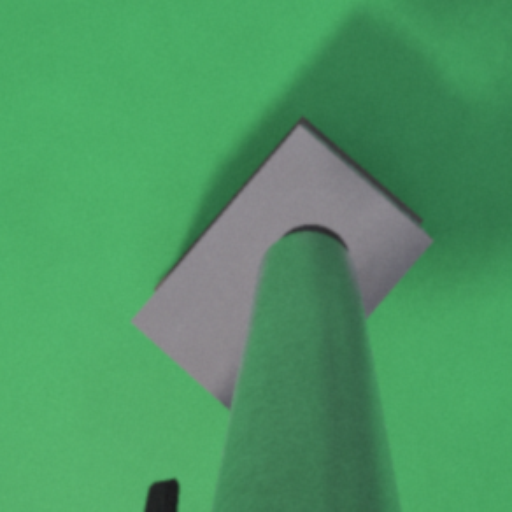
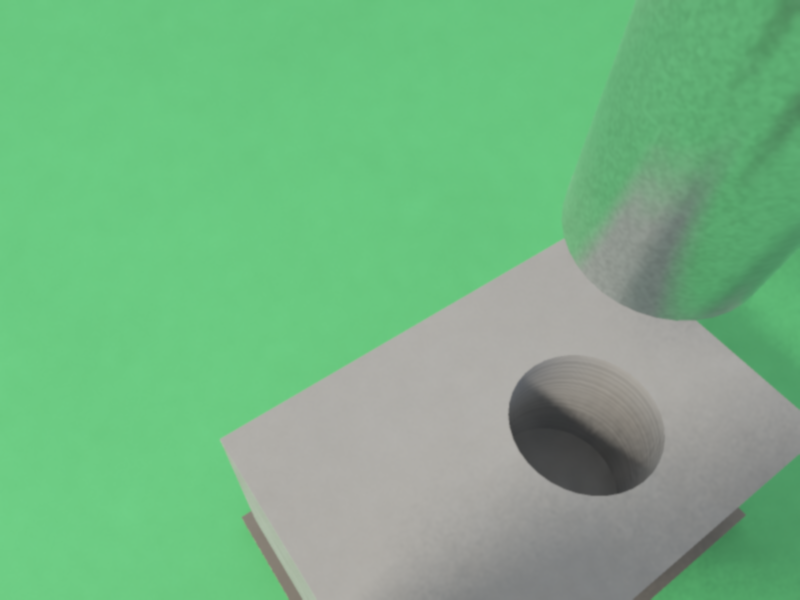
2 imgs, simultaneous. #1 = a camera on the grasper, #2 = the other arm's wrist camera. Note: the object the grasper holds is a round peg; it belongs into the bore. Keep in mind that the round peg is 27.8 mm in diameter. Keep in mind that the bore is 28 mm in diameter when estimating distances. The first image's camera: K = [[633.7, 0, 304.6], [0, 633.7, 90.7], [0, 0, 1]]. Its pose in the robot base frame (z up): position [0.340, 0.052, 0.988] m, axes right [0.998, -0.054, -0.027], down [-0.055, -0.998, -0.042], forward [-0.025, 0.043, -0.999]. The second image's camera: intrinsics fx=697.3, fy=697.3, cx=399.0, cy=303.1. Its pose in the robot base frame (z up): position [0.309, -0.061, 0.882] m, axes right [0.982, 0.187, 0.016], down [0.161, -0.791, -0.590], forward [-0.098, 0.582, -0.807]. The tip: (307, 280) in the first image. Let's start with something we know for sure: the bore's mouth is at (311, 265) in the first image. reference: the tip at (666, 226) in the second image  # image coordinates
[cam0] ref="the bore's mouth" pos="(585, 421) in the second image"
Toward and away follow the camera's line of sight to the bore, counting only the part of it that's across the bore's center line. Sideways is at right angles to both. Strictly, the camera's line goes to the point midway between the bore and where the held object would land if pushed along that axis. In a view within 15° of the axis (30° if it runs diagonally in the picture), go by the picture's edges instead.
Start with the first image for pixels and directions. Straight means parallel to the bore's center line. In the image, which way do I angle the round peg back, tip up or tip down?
Tip down
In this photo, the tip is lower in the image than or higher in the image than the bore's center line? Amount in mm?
higher, 6.2 mm
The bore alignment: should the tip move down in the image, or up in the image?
down
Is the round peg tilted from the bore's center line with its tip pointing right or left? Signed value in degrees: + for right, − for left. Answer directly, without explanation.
-1
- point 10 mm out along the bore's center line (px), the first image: (310, 272)
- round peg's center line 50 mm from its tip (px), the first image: (306, 390)
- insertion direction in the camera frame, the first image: [0.03, 0.04, 1.00]
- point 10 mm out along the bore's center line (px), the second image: (599, 394)
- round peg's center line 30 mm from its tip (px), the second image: (773, 55)
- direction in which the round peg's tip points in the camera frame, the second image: [0.00, 0.44, 0.90]
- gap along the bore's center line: 45.0 mm
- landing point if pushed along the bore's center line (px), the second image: (587, 391)
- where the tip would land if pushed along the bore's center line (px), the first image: (310, 246)
